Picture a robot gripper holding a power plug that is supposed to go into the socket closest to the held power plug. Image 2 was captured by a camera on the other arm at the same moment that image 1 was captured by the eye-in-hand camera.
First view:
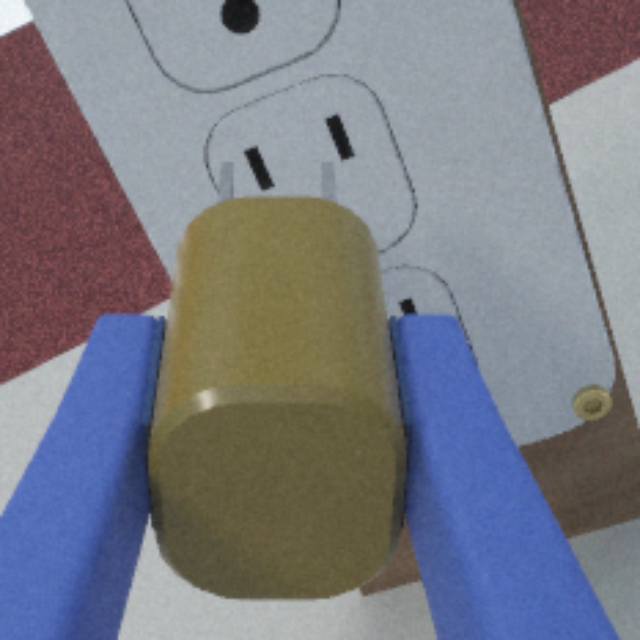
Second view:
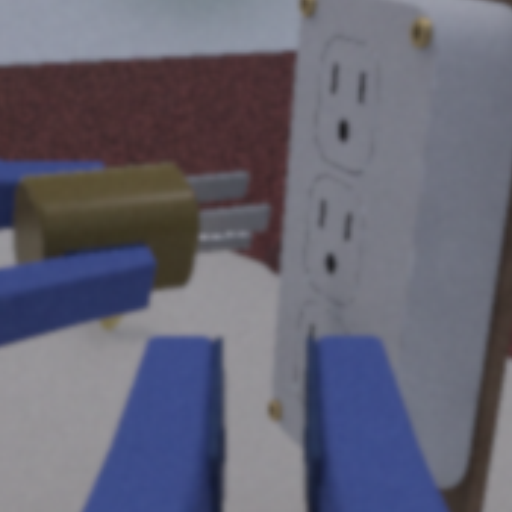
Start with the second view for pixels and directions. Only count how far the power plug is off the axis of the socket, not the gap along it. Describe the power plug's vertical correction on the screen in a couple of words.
Move it down
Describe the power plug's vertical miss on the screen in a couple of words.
Too far up
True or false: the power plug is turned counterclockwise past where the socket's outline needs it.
False
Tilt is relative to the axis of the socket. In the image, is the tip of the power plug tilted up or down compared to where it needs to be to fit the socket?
up
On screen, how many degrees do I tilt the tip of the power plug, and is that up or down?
3°, down
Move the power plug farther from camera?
No
